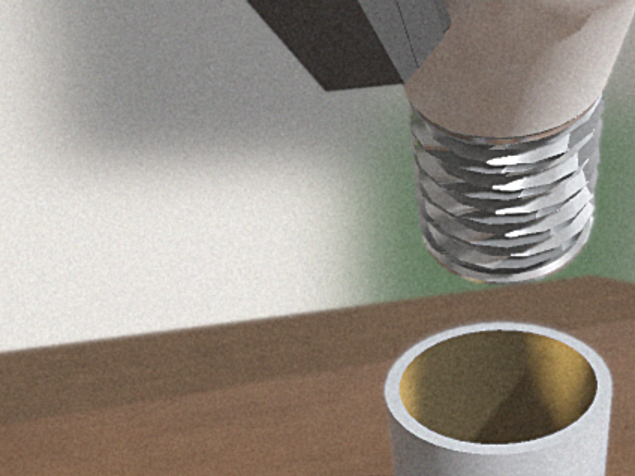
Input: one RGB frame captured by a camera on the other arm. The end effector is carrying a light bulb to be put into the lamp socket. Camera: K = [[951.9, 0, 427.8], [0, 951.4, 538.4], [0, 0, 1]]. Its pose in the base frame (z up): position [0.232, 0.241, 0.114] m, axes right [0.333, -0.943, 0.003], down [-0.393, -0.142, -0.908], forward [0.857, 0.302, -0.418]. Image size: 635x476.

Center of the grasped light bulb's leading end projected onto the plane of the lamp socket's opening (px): (505, 306)

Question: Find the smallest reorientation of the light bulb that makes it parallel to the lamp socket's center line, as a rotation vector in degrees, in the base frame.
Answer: [-4, 17, -1]

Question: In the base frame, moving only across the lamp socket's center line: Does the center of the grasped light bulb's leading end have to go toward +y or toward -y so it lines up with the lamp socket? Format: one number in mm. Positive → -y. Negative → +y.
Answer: +3

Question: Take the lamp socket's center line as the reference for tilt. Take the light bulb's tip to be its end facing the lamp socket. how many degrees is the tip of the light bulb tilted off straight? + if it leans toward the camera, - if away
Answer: -17°

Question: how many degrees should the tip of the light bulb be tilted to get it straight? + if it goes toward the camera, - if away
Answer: +17°
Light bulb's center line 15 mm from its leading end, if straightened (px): (504, 63)
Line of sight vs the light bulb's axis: 47 degrees
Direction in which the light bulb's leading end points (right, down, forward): [0.07, 0.48, 0.87]
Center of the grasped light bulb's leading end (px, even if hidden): (505, 226)
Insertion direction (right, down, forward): [0.06, 0.72, 0.69]
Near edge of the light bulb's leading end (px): (506, 285)

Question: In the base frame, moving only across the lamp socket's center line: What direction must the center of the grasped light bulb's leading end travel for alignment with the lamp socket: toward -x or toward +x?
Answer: -x

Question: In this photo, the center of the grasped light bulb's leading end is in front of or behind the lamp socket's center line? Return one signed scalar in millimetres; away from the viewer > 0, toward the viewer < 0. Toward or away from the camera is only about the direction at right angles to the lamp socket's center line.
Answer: +14

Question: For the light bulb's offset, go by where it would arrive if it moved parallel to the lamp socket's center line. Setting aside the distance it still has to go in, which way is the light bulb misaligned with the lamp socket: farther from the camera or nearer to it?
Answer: Farther
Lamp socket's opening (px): (497, 382)
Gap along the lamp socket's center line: 9 mm
